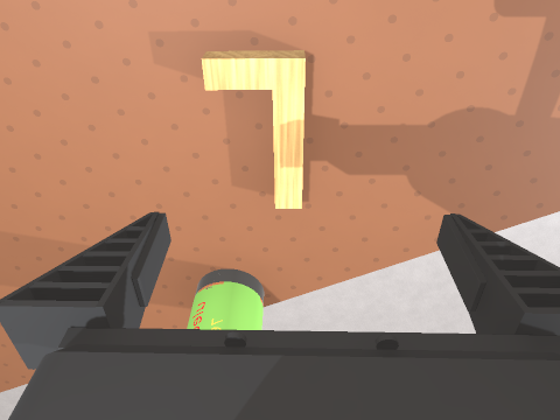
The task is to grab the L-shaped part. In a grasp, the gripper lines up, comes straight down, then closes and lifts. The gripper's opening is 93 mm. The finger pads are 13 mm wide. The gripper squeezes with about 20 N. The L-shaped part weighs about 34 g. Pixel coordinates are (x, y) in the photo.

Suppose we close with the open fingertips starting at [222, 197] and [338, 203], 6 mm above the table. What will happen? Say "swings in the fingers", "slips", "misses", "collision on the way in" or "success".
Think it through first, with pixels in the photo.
Way in: clear.
The fingers overlap it by 10 mm from their tips.
Width at the pads: 20 mm
Once gripped, the pads press on it head-on.
Weight: about 34 g
Center of mass: [276, 119], 72 mm horizontally from the middle of where it's gripped
The pads can hold that.
Answer: success
